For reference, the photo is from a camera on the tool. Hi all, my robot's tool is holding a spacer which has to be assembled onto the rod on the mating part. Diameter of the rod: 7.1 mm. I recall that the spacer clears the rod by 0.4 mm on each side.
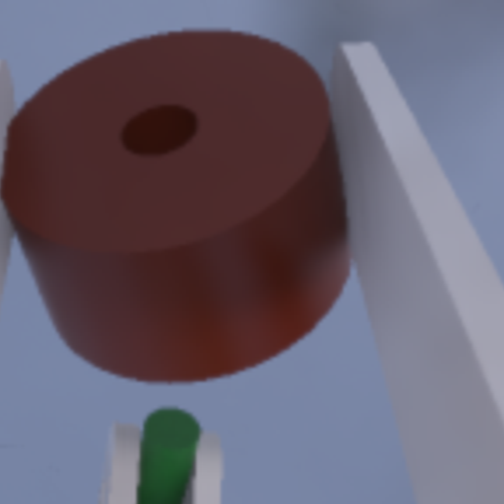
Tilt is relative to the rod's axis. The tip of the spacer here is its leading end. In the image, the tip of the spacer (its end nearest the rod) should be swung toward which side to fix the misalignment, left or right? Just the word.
left
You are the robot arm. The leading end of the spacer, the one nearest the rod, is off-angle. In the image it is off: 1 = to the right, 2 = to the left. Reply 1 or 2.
1
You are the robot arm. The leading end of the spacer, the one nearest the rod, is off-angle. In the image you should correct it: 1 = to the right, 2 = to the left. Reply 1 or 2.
2
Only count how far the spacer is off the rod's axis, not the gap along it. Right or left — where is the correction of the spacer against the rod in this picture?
Right
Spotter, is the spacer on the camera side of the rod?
Yes
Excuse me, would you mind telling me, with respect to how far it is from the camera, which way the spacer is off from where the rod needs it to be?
Too near the camera
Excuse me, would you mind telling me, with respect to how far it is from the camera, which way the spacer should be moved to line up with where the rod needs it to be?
Farther from the camera
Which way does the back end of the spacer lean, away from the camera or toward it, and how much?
Toward the camera, 9 degrees.
